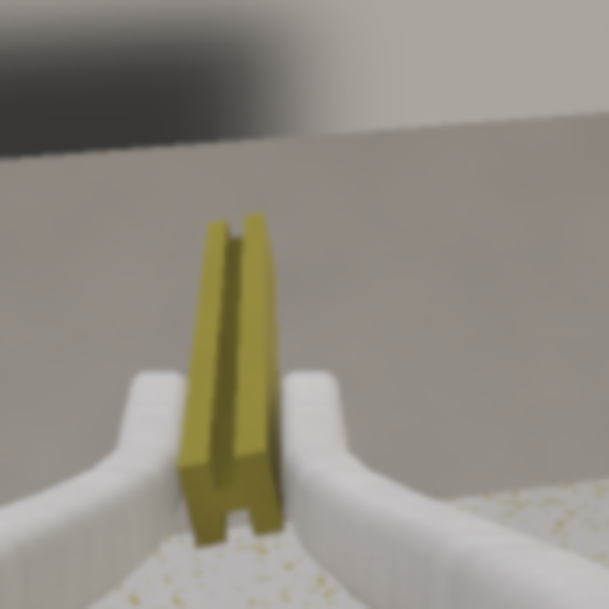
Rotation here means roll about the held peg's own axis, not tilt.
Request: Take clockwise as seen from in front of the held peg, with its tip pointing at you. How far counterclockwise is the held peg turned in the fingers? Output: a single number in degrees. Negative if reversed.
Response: -11.9
